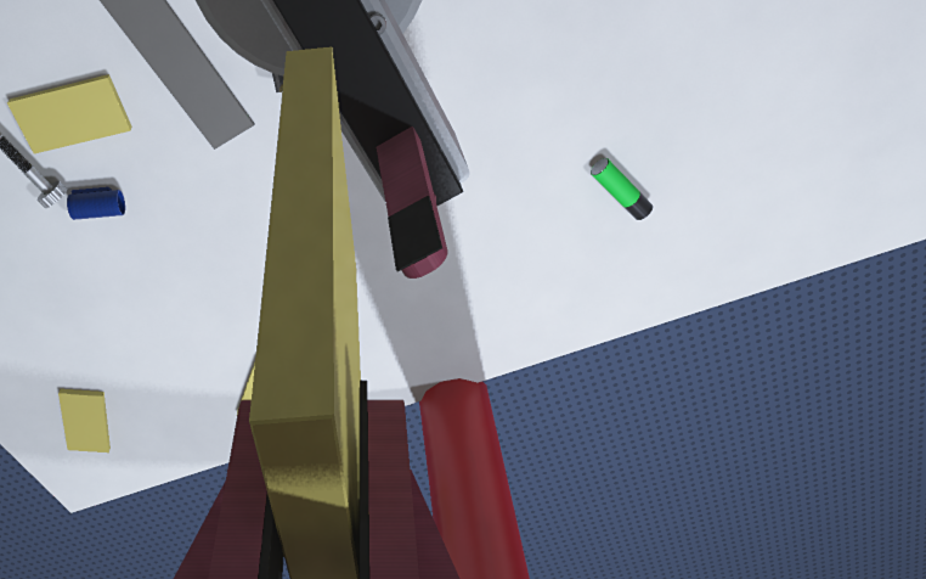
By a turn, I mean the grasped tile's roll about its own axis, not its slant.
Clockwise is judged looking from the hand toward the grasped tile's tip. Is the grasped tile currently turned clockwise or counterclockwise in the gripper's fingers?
Counterclockwise
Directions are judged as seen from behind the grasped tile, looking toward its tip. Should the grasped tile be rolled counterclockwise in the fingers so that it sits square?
No
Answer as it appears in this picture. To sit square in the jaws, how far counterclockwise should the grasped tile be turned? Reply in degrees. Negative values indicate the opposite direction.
-5.1
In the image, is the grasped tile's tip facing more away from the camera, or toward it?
Away
